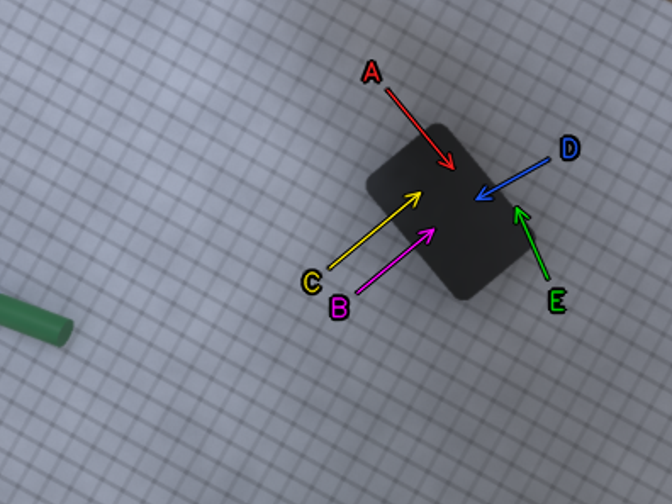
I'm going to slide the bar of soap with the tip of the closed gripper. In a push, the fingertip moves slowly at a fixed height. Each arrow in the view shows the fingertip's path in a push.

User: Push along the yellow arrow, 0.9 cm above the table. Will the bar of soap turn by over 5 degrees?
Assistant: Yes.
